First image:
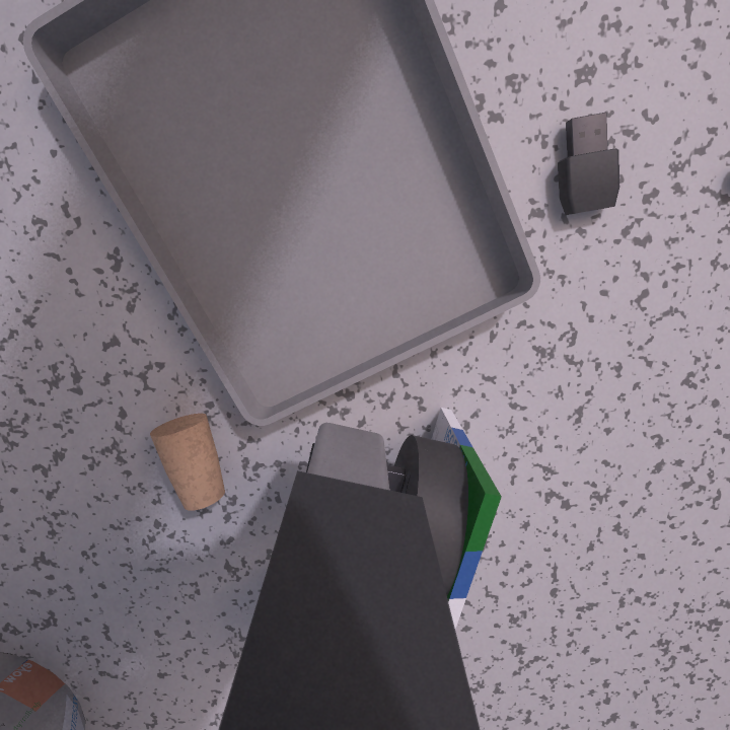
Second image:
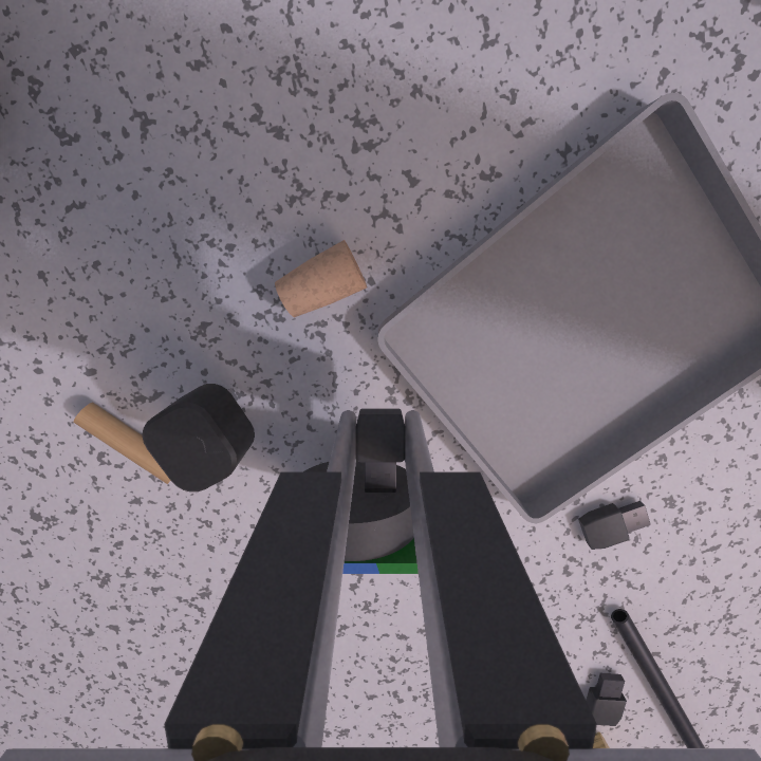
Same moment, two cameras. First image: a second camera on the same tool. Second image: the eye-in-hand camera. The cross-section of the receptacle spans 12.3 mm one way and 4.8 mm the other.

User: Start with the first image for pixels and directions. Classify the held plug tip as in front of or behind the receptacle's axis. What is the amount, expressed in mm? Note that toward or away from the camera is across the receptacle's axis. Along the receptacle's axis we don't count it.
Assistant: 0.1 mm in front
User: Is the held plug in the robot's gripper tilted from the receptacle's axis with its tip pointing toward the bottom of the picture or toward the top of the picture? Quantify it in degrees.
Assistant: 0.0 degrees
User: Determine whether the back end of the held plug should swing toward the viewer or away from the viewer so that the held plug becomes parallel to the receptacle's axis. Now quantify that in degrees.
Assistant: 0.0 degrees
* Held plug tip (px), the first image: (400, 488)
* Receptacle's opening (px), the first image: (404, 488)
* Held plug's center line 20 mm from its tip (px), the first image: (340, 475)
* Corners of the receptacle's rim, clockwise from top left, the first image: (409, 468), (410, 475), (400, 509), (399, 501)
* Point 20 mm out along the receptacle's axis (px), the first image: (344, 475)
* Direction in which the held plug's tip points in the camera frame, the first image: [0.97, 0.22, 0.06]
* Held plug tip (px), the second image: (380, 486)
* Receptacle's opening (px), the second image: (380, 489)
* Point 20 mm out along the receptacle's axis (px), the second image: (380, 441)
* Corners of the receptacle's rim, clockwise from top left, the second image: (364, 486), (396, 486), (396, 492), (364, 492)
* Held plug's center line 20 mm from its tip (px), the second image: (380, 438)
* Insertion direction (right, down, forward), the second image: [0.00, 0.96, 0.26]
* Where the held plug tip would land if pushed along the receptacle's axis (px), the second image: (380, 489)
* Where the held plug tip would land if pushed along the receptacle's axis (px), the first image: (405, 488)
